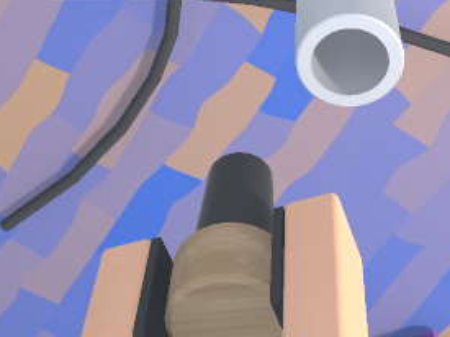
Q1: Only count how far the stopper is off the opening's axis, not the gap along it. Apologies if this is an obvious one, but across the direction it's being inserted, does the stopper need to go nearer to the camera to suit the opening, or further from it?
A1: nearer
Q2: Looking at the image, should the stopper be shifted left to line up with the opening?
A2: No
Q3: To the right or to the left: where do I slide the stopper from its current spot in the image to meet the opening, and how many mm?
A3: To the right, 20.7 mm
